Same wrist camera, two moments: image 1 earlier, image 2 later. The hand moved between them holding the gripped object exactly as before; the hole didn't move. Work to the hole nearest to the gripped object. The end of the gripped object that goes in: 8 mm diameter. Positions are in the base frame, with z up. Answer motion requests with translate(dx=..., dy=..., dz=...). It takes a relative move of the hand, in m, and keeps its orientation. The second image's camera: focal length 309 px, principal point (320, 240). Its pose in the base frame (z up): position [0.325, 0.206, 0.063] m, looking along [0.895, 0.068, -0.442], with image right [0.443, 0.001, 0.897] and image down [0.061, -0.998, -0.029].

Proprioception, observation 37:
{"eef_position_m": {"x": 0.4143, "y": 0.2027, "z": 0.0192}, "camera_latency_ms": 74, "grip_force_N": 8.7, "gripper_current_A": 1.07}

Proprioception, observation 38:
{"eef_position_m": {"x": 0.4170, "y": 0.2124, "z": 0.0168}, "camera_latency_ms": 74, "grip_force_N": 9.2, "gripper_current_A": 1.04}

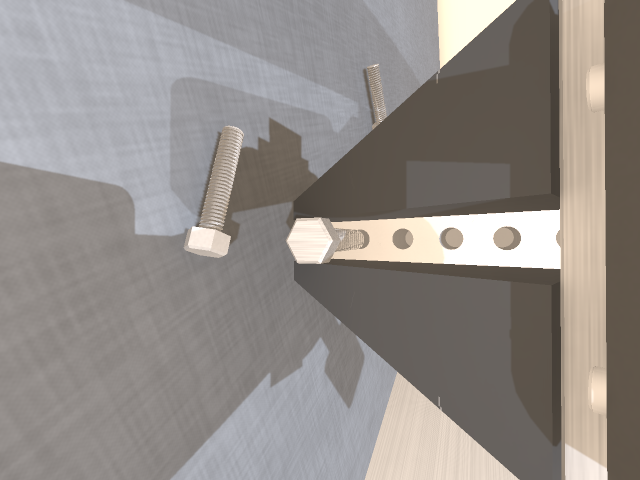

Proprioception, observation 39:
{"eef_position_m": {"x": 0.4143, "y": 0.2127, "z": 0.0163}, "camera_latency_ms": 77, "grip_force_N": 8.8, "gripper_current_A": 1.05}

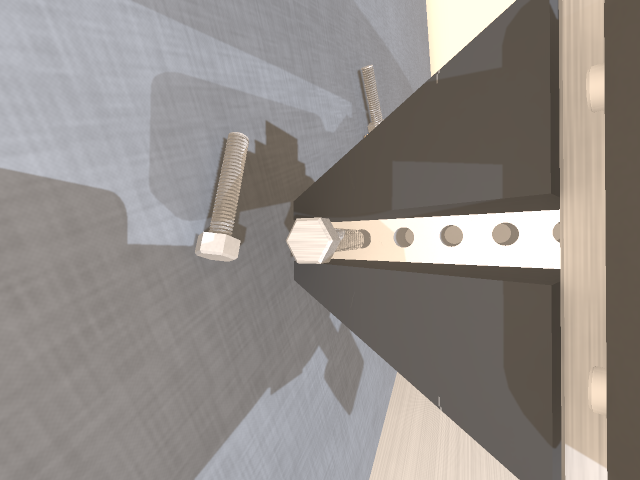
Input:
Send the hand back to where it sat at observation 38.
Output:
translate(dx=0.0027, dy=-0.0003, dz=0.0005)

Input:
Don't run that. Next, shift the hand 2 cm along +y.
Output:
translate(dx=0.0000, dy=0.0200, dz=0.0000)
